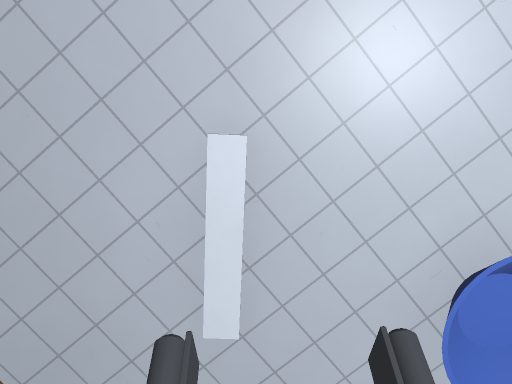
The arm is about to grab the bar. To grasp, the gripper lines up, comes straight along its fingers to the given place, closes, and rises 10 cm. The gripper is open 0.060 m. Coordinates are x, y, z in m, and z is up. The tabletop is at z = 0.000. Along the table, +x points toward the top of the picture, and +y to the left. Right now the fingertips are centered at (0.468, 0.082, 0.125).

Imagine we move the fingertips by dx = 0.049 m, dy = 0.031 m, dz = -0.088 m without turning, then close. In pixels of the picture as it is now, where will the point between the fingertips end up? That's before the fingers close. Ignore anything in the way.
(215, 171)

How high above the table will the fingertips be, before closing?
0.037 m

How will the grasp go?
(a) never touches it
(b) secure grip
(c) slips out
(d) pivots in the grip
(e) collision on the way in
a
